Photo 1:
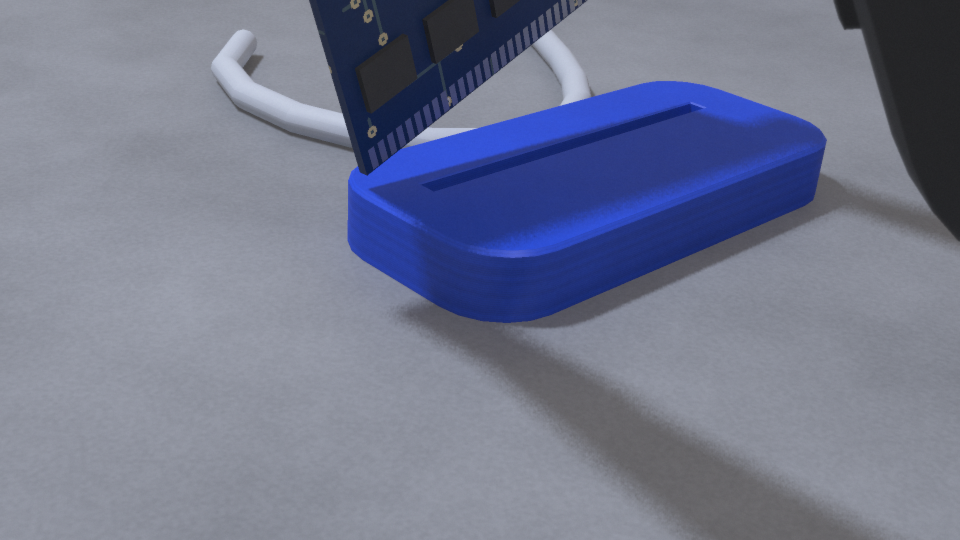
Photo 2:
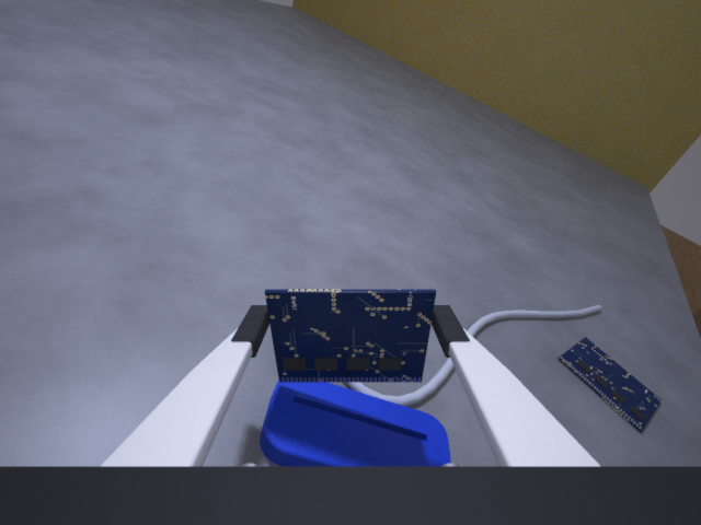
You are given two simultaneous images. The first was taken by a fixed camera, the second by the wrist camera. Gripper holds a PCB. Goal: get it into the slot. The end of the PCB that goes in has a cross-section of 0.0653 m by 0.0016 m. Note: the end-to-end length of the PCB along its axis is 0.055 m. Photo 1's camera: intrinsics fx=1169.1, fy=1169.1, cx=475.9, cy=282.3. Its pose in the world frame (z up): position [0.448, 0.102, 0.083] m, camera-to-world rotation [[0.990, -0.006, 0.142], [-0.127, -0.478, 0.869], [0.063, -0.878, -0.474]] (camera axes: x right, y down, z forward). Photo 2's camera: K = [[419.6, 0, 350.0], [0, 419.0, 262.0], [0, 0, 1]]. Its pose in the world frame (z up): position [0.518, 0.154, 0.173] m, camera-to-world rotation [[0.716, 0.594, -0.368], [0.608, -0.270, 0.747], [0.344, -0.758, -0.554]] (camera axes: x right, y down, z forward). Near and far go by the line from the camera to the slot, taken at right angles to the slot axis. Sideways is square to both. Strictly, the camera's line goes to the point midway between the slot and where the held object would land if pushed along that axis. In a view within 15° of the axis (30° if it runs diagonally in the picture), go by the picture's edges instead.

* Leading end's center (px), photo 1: (503, 63)
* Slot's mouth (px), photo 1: (576, 141)
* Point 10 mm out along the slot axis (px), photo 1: (582, 85)
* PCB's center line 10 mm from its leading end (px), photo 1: (494, 10)
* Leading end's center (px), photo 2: (350, 381)
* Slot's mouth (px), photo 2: (362, 418)
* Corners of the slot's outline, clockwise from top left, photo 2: (294, 394), (427, 434), (427, 441), (293, 401)
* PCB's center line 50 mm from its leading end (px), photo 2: (350, 300)
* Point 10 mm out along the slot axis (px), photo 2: (370, 406)
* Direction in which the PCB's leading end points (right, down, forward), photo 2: [0.00, 0.80, 0.60]
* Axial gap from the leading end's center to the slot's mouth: 0.014 m
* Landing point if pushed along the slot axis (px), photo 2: (340, 398)
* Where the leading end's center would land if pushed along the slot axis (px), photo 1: (497, 142)
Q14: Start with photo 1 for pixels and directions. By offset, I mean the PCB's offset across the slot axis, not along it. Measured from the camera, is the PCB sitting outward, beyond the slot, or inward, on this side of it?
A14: Inward
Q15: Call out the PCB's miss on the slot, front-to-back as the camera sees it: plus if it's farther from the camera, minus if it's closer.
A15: -3 mm
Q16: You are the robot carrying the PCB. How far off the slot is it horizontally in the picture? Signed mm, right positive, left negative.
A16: -13 mm
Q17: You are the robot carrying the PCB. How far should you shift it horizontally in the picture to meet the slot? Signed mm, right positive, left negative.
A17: +13 mm
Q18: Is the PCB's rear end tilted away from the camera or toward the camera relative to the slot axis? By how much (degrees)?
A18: Toward, 17°
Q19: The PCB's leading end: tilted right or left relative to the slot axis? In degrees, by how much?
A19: Right, 11°
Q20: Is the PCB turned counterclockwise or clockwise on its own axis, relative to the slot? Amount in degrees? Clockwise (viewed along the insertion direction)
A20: Counterclockwise, 5°
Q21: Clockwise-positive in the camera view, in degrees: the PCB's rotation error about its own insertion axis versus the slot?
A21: -5°
